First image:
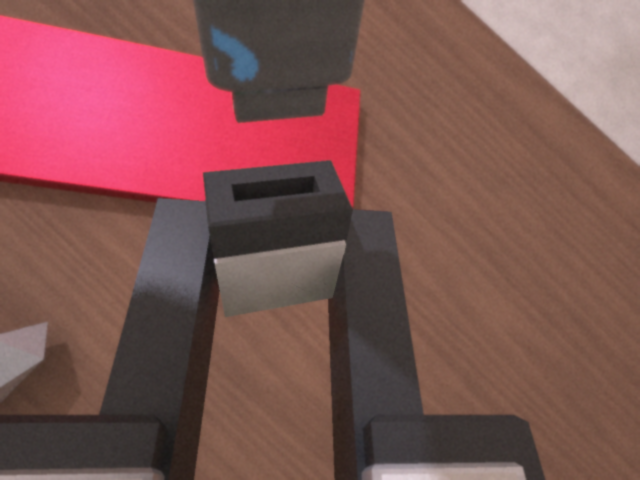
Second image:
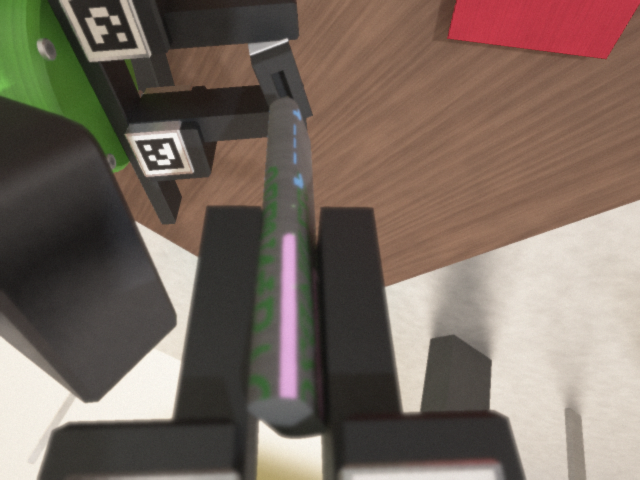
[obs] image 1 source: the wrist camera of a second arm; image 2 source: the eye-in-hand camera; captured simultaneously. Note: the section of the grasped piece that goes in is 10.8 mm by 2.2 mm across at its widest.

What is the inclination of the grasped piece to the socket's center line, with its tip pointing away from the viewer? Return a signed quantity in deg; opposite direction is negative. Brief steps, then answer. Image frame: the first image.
If it were straight, the grasped piece would be seen about 59° from end-on
It's seen about 51° from end-on
Its tail end leans 59 - 51 = 8° toward the viewer, so its tip points away from the viewer
Final answer: 8

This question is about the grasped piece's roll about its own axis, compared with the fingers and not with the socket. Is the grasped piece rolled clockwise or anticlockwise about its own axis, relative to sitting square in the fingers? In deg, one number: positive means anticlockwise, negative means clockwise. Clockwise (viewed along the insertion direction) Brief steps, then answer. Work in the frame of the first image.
Across its tip, its midline runs from (237, 117) to (320, 110)
Square in the fingers, that would run from (237, 108) to (321, 119)
So it's rolled about 19° anticlockwise
Final answer: 19

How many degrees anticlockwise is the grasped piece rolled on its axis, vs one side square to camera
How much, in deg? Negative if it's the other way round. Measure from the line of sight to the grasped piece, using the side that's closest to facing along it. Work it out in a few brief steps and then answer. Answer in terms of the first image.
Across its tip, its midline runs from (237, 117) to (320, 110)
Square to the camera, that would run from (236, 112) to (321, 115)
So it's rolled about 11° anticlockwise
Final answer: 11

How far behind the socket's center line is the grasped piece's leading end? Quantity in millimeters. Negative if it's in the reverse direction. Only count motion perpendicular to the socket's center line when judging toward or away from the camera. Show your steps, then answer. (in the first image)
The first image: tip at (279, 113), socket at (276, 188)
The second image: tip at (290, 114), socket at (284, 92)
Let g be the gap along the axis, d the offset away from the first image's camera, and s the offset to the right in the first image
s ≈ 0.4 mm
In the first image it looks 8.9 mm out along the axis: 0.75 g + 0.66 d = 8.9
In the second image it looks 0.1 mm across the axis (right is positive): 0.99 d - 0.11 s = 0.1
Solving: g = 11.7 mm, d = 0.1 mm
Final answer: 0.1
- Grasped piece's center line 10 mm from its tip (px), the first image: (280, 32)
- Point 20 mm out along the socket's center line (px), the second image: (294, 130)
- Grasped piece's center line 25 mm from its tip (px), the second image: (290, 174)
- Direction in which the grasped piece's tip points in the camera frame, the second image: [-0.05, -0.73, 0.68]
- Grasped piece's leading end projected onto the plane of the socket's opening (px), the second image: (285, 94)
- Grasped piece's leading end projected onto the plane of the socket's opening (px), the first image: (278, 187)

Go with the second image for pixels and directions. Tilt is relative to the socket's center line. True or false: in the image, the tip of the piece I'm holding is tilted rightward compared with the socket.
True

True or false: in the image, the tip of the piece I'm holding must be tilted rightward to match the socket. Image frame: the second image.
False
